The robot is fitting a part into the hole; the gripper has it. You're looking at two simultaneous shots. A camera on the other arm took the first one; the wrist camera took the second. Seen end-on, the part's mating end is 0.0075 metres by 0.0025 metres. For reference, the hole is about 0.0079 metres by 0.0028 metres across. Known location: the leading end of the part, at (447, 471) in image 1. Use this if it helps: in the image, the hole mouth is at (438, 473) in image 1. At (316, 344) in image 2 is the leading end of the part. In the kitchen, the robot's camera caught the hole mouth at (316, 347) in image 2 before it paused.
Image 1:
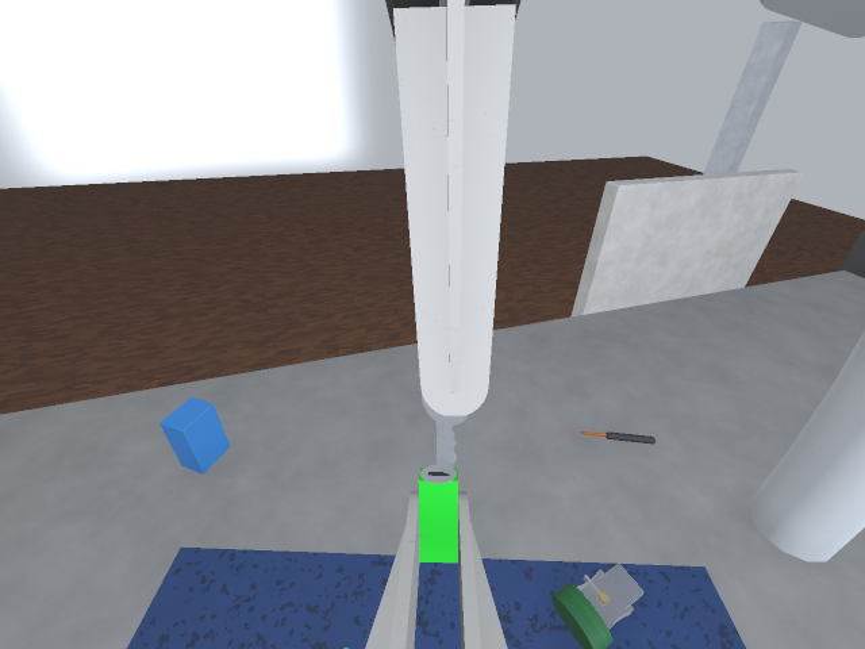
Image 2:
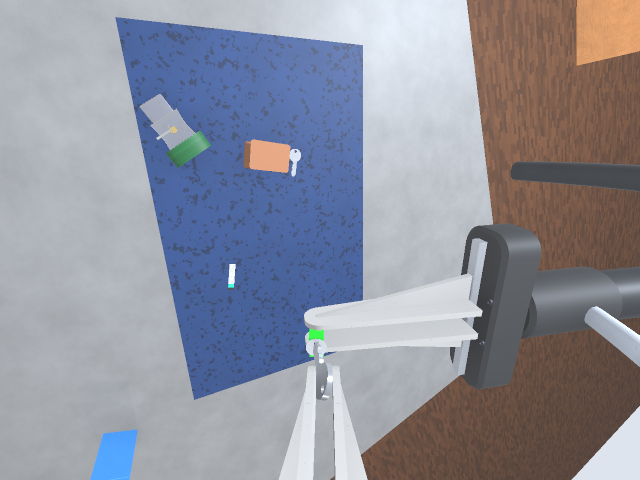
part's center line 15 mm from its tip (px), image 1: (447, 436)
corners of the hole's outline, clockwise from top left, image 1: (428, 471), (449, 471), (449, 475), (427, 475)
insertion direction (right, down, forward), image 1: [0.01, 0.99, 0.15]
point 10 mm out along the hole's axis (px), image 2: (315, 358)
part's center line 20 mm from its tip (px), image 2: (321, 367)
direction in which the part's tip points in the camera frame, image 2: [-0.15, -0.32, 0.93]
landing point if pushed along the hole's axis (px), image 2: (316, 343)
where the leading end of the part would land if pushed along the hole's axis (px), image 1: (447, 473)
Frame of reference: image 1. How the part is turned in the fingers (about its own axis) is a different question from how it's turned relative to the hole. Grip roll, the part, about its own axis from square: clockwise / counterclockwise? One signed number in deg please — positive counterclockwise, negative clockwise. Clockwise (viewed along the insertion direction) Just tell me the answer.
-23
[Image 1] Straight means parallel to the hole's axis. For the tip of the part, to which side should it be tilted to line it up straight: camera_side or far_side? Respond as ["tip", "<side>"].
["tip", "camera_side"]
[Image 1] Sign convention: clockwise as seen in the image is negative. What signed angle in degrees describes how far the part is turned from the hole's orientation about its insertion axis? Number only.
-23
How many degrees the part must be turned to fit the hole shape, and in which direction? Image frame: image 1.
23° counterclockwise
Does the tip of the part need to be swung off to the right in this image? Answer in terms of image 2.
Yes.
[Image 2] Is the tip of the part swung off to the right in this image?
No.
